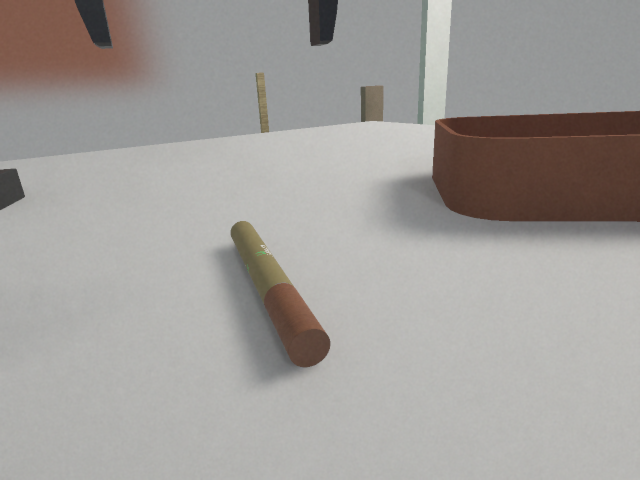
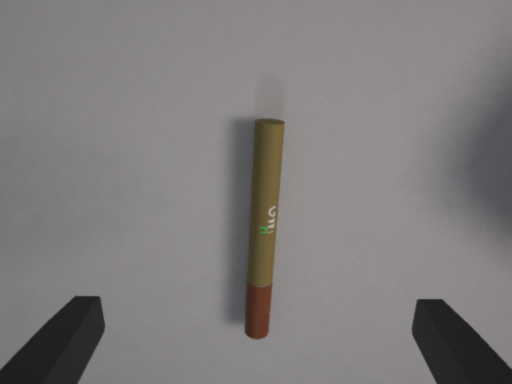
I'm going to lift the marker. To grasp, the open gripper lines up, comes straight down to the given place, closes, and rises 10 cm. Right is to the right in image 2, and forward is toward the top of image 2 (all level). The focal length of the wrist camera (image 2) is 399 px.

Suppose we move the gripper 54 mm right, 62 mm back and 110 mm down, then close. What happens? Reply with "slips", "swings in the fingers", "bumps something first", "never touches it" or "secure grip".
bumps something first

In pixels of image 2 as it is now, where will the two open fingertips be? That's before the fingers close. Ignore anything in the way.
(266, 279) and (423, 280)

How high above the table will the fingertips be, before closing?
7 mm
